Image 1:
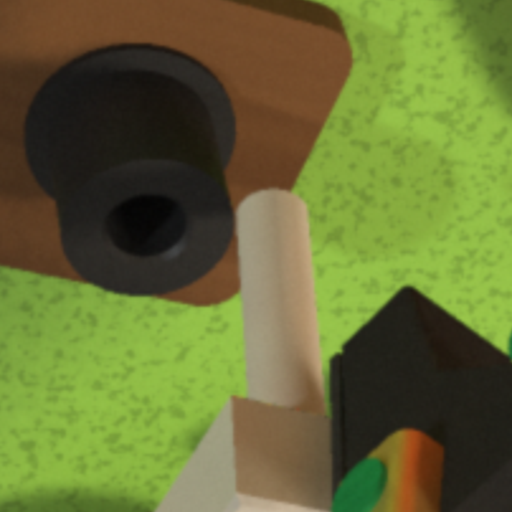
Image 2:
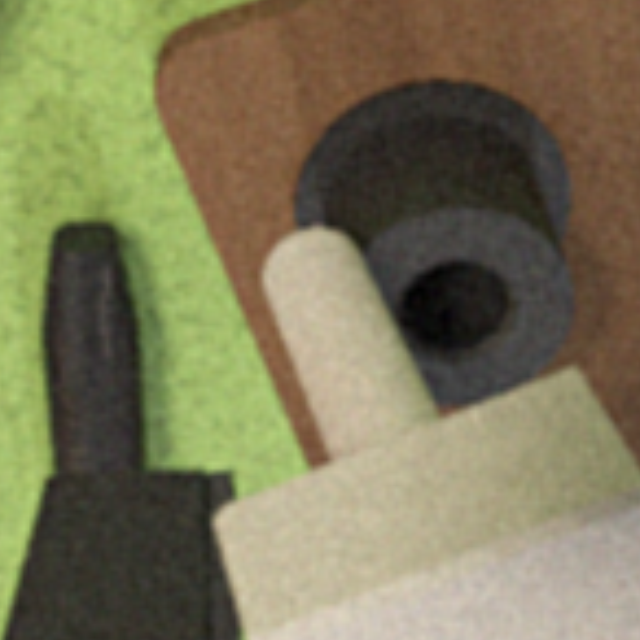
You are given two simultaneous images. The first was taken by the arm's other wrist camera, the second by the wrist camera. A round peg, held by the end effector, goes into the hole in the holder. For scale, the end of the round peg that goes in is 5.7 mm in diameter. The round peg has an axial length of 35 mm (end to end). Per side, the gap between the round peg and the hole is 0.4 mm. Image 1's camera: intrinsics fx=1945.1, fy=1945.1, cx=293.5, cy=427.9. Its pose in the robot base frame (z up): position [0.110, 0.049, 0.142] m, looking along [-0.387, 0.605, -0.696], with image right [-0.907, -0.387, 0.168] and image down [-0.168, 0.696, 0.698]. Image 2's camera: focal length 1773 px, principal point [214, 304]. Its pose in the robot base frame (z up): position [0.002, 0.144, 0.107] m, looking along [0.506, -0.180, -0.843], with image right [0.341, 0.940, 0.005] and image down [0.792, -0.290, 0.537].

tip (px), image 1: [271, 214]
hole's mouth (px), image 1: [147, 230]
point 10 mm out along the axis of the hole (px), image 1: [162, 310]
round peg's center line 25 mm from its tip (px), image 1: [291, 465]
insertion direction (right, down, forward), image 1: [-0.17, -0.70, 0.70]
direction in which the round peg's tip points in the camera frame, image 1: [-0.06, -0.79, 0.60]
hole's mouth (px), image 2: [455, 311]
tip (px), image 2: [312, 272]
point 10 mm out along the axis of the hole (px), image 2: [476, 408]
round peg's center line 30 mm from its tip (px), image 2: [466, 620]
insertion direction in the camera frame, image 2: [0.00, -0.54, 0.84]
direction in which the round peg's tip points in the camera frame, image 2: [-0.17, -0.52, 0.84]
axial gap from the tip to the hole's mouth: 3.5 mm
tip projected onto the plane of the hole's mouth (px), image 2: [309, 241]
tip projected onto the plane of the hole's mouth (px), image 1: [264, 187]

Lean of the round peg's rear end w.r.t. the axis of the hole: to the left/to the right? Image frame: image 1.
left

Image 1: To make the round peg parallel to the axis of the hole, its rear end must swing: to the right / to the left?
right

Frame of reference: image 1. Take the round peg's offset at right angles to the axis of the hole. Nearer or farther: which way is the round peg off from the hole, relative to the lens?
Nearer

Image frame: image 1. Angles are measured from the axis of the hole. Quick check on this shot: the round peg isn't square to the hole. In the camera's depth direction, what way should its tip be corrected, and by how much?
Away from the camera, 7°

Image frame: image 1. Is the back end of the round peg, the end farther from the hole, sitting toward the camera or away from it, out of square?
Away from it

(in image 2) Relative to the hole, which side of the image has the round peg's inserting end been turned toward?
Left

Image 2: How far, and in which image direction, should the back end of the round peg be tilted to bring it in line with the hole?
10° to the left
